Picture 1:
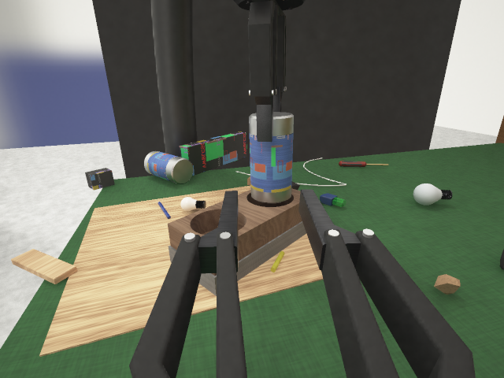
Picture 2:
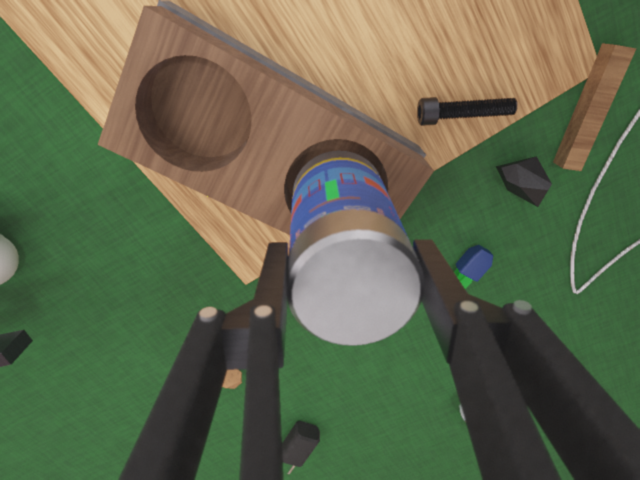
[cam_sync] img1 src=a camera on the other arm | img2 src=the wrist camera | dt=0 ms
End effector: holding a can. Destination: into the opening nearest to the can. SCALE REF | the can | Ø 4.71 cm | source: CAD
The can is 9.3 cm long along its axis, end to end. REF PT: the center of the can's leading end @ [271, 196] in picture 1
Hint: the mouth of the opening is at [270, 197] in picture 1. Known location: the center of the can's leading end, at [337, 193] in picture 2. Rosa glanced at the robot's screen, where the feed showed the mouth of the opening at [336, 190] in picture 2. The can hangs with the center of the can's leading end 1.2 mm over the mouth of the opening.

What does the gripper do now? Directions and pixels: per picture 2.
It's lined up and straight, so guide it straight in.
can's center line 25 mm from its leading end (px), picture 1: [271, 175]
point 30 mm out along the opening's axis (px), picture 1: [270, 172]
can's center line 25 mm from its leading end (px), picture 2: [341, 212]
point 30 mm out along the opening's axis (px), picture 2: [340, 214]
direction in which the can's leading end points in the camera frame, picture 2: [-0.03, -0.46, 0.89]
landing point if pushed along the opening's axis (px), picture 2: [337, 192]
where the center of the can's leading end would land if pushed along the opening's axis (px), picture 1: [271, 197]
